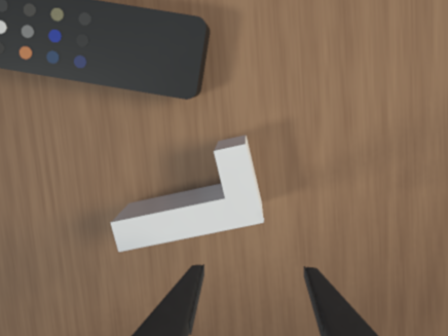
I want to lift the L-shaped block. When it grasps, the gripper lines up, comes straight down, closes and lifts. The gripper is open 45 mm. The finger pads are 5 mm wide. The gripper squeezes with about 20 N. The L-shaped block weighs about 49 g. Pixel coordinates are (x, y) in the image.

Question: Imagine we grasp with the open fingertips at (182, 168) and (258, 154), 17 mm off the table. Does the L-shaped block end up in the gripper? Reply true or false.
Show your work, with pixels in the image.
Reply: Way in: clear.
The fingers overlap it by 10 mm from their tips.
Width at the pads: 17 mm
Once gripped, the pads press on it about 5° from head-on.
Weight: about 49 g
Center of mass: (201, 200), 34 mm horizontally from the middle of where it's gripped
The pads can hold that.
Answer: true
